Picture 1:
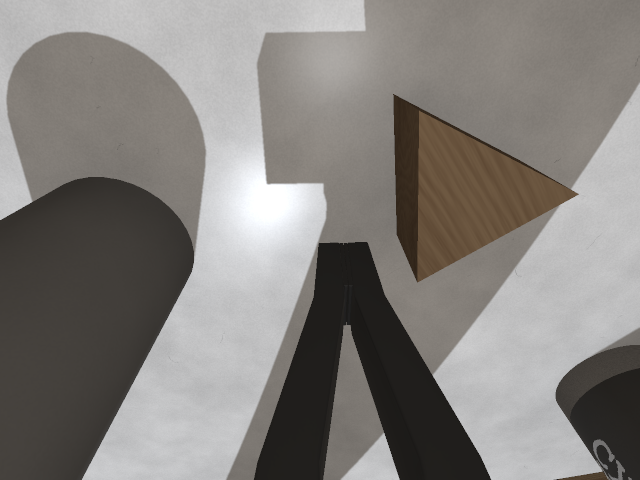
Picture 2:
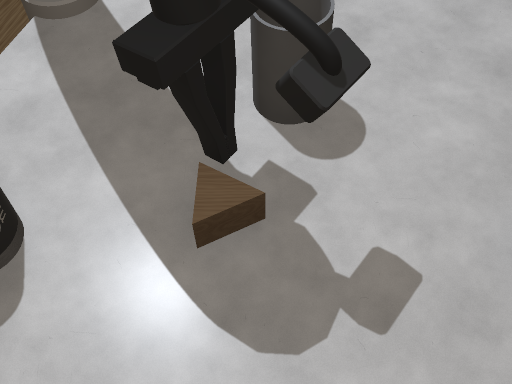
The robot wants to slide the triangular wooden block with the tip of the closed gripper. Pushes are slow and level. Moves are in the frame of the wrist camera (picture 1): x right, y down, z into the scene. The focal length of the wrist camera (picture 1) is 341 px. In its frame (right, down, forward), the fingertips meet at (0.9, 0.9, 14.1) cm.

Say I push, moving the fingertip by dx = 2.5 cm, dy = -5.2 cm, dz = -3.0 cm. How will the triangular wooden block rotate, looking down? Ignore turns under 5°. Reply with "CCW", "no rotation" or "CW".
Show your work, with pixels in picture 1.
The push goes from (342, 262) to (426, 109).
In picture 1, it goes mostly up.
The center of mass is at (451, 183). Projected to the push's height, it's at (455, 187).
The push's line passes left of the center of mass.
Pushing up, left of the center of mass, turns it clockwise.
Answer: CW
